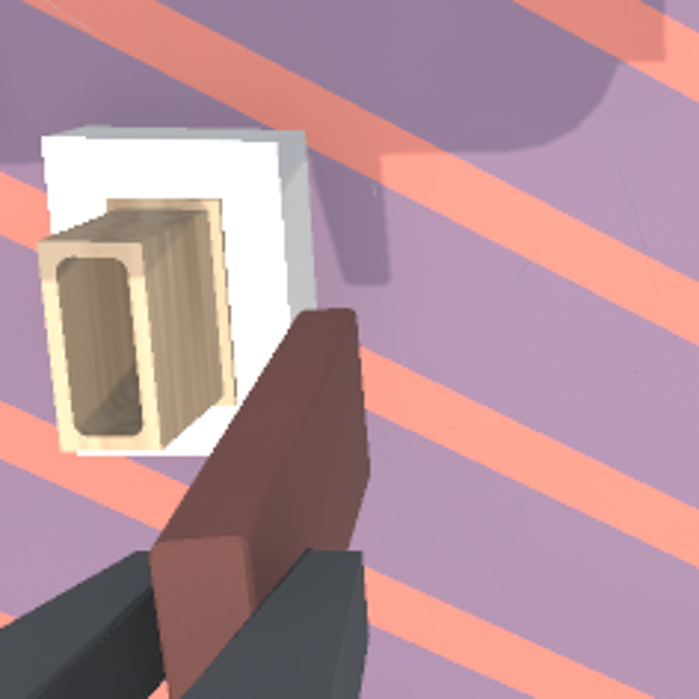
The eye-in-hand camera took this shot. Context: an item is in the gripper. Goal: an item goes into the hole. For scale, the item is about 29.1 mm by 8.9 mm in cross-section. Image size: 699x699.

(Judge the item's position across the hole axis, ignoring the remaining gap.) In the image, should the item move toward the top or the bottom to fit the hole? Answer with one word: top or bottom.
top

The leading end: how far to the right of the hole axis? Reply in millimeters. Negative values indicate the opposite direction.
+43.8

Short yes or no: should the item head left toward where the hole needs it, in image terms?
Yes

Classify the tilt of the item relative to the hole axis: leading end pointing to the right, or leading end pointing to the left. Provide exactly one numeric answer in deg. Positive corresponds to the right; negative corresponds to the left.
-8.3

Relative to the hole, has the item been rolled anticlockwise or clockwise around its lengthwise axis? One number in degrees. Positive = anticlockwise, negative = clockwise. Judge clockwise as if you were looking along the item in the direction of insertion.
+1.6

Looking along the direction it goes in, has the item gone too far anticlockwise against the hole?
Yes

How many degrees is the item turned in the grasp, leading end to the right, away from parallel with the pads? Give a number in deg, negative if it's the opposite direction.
-11.6

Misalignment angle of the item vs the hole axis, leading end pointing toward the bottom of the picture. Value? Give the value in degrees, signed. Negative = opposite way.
-0.8
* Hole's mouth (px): [100, 348]
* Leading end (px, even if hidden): [334, 396]
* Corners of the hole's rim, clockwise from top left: [54, 256], [126, 257], [144, 437], [74, 437]
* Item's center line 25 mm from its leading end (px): [307, 459]
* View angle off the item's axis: 21.6 degrees
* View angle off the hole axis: 30.8 degrees
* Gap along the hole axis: 17.6 mm
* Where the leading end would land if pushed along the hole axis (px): [365, 361]
